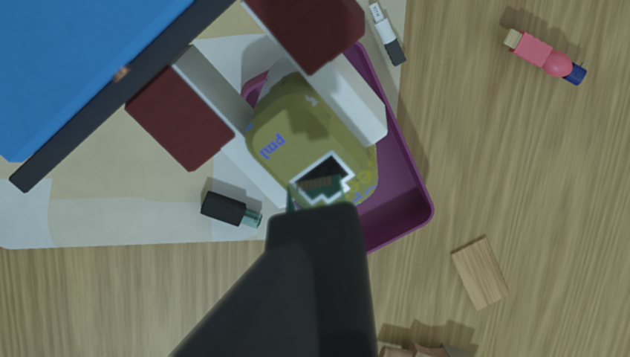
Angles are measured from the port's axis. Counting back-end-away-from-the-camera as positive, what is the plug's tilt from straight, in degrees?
3 degrees
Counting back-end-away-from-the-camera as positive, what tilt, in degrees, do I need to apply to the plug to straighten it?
-3 degrees
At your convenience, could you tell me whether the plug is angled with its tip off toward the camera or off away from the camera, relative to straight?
Toward
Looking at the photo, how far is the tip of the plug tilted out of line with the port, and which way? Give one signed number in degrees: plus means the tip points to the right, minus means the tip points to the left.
-3°
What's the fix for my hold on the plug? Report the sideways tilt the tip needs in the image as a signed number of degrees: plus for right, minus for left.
3°
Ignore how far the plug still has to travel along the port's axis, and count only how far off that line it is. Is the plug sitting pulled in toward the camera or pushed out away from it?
Pulled in toward the camera, 4 mm.
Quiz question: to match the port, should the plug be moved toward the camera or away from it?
Away from it
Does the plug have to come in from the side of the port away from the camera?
No
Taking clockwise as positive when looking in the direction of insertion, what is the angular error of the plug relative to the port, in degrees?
27°
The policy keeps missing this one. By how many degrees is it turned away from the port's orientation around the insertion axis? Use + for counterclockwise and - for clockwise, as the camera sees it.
-27°
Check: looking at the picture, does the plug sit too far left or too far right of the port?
Too far left
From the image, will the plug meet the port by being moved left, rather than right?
No
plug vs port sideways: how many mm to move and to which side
1 mm, right
